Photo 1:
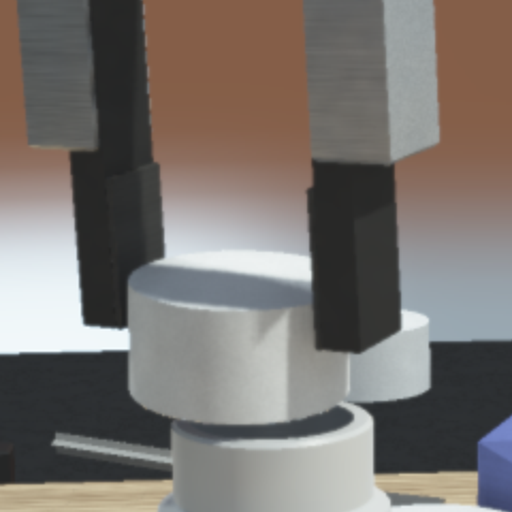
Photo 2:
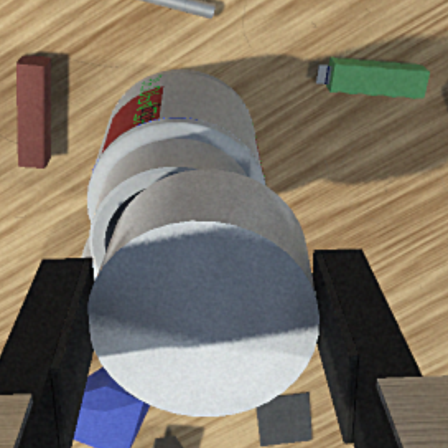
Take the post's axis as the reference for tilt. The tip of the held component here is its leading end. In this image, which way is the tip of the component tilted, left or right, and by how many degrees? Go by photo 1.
Left, 1.5 degrees

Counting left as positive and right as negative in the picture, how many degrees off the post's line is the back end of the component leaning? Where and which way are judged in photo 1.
-1.5°

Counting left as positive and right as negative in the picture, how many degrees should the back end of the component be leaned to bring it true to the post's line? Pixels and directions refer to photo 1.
1.5°

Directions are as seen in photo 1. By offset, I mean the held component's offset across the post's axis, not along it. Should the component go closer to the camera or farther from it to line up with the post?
Closer

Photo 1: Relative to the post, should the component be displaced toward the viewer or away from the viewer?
Toward the viewer

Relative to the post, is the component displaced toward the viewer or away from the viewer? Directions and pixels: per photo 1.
Away from the viewer

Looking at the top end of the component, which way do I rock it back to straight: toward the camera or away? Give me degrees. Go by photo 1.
Away from the camera, 5.4°

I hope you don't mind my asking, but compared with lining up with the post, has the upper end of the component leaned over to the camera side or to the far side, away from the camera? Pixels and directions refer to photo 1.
Camera side

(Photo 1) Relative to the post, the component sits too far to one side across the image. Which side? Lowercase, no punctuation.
left

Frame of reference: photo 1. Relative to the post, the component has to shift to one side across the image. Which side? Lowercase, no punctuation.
right
